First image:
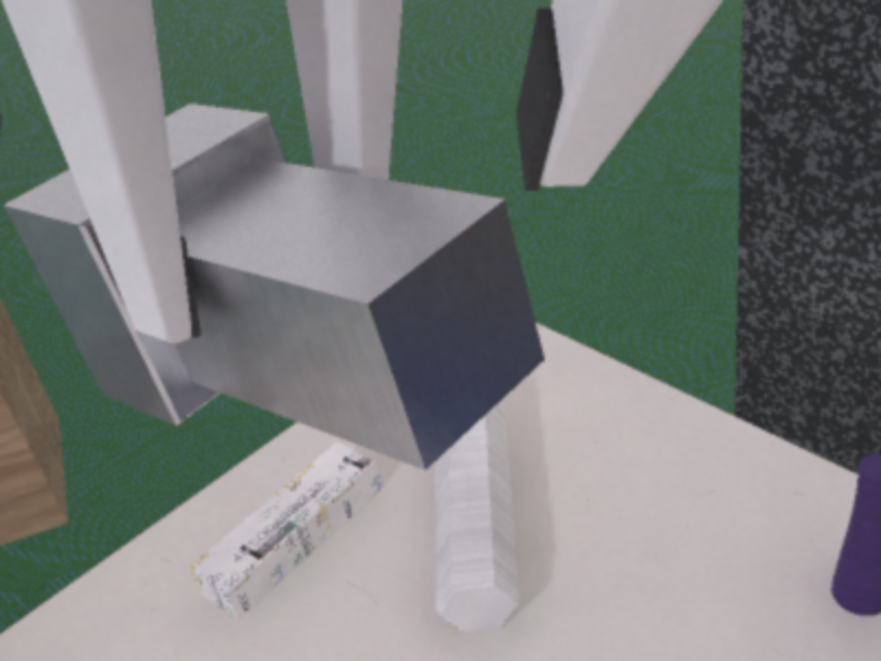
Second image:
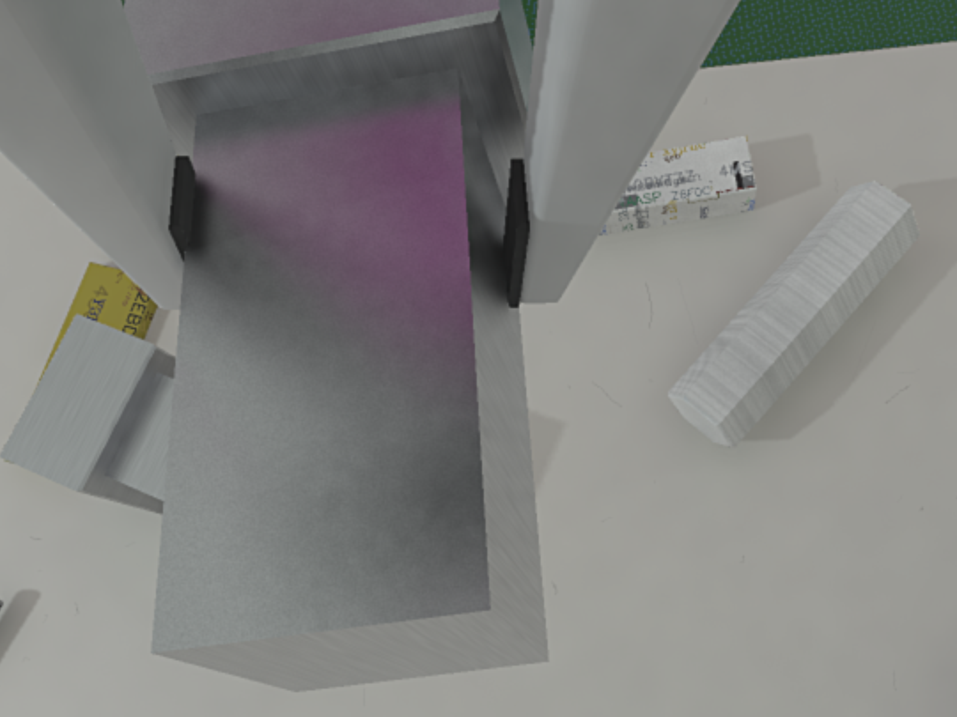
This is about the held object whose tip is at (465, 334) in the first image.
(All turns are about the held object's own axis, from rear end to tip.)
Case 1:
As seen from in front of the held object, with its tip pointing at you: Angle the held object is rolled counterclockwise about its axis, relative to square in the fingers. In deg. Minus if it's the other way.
+15
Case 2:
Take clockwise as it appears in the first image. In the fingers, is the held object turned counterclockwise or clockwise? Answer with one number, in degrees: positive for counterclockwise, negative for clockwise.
+15
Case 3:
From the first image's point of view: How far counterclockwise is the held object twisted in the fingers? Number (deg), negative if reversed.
+15
